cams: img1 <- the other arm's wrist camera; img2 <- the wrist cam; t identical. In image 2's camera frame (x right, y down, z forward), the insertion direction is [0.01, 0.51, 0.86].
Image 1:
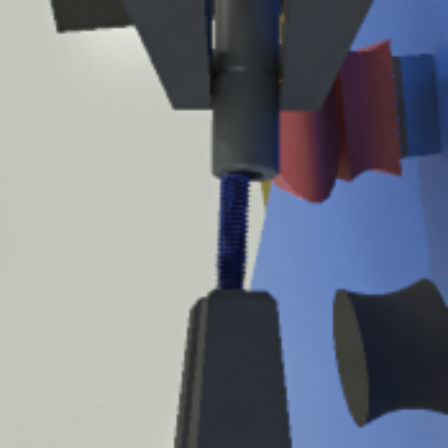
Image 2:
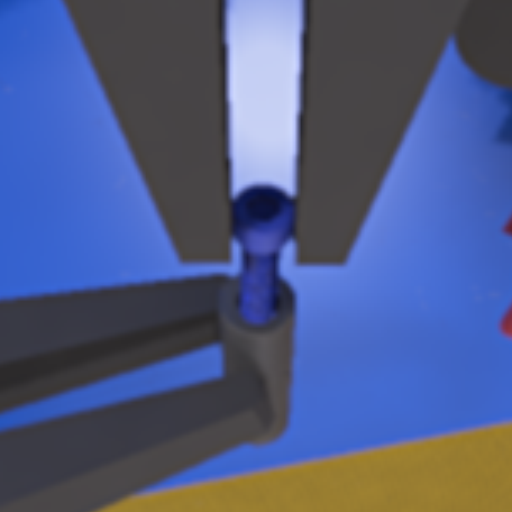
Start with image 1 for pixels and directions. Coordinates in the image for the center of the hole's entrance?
(245, 175)
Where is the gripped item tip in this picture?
(235, 177)
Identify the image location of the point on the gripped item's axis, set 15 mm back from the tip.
(231, 257)
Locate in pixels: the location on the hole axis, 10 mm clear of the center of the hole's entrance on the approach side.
(244, 227)
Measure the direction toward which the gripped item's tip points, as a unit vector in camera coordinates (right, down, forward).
[0.04, -0.97, 0.25]
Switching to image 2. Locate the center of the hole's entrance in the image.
(257, 301)
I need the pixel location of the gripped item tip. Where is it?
(258, 309)
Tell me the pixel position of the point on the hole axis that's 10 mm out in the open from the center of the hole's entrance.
(257, 269)
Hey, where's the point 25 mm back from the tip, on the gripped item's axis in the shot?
(262, 226)
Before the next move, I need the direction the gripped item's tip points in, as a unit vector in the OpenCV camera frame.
[-0.01, 0.49, 0.87]
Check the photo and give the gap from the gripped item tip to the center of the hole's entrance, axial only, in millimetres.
1 mm
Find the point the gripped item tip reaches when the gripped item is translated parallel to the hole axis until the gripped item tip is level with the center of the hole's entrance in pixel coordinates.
(258, 310)
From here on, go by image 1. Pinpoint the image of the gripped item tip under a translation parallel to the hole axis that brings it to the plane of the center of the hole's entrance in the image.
(235, 174)
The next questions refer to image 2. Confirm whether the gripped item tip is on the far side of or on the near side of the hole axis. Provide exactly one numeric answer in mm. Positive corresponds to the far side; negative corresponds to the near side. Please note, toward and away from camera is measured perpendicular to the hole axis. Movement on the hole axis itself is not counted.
-2
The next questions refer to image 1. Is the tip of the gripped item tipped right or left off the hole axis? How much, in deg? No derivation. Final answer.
right, 2°
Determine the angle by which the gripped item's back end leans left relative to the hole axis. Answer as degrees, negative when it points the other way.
2
